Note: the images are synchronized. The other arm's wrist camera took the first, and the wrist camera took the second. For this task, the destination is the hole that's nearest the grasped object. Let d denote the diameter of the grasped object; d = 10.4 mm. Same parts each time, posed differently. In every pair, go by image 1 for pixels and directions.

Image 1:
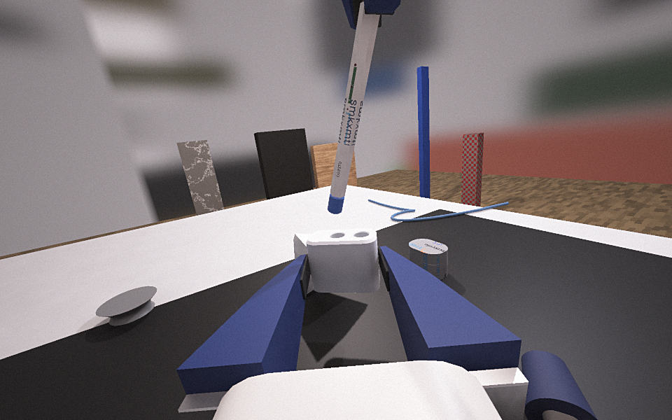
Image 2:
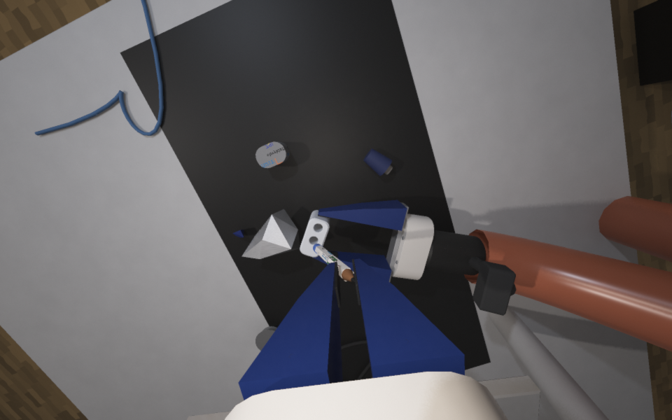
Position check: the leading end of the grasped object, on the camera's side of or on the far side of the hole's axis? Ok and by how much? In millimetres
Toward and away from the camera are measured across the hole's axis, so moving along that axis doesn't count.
camera's side, 5.5 mm
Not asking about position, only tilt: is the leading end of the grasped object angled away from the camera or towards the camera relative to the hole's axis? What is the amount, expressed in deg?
away, 14°
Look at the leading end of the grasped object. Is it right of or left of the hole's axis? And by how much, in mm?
0.0 mm
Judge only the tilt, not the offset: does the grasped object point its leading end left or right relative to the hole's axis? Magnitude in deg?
left, 15°
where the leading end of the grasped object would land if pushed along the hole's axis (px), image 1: [337, 237]

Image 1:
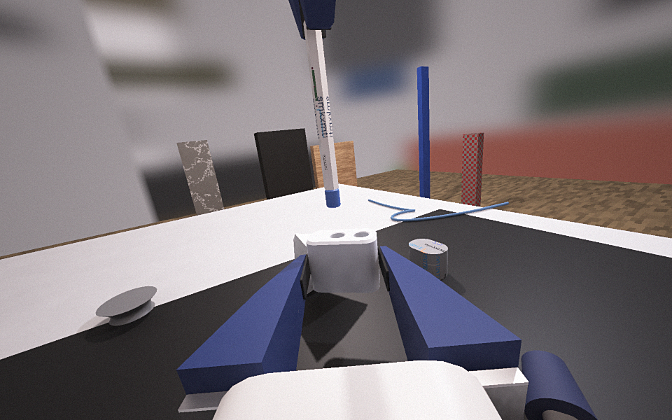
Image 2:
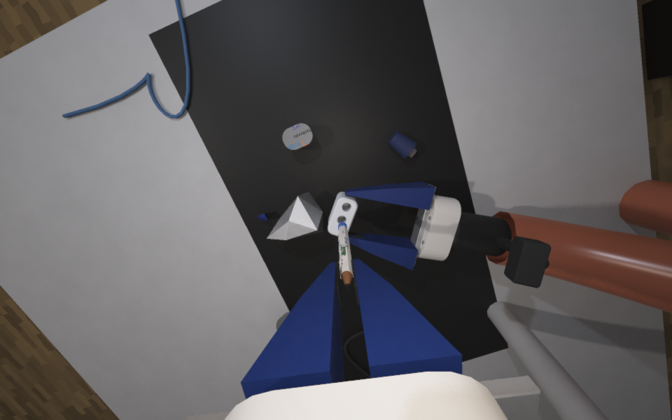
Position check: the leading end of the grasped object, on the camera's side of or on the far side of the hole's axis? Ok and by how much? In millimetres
0.0 mm
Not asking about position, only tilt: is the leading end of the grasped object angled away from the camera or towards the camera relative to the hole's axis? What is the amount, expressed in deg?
0°
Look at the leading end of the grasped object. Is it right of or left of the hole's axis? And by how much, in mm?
0.0 mm
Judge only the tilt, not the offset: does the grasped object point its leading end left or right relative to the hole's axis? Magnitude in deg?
0°
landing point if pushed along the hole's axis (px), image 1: [337, 235]
